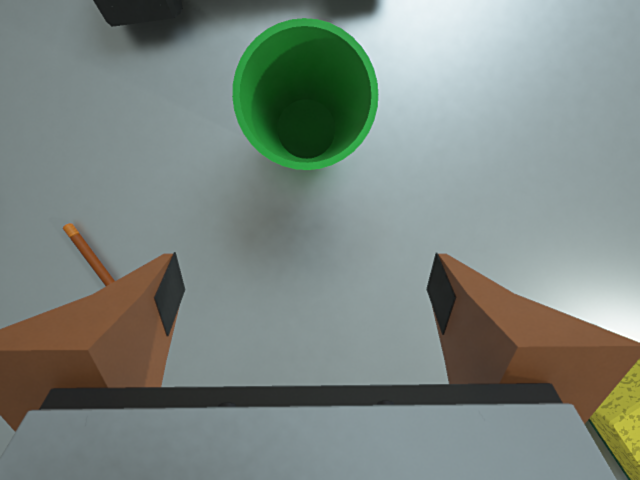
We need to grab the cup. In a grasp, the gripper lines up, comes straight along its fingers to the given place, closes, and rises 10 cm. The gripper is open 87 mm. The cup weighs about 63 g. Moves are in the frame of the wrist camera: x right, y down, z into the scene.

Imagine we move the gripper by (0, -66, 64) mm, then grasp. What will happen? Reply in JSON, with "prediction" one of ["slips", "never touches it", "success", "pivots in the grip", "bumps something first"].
{"prediction": "success"}
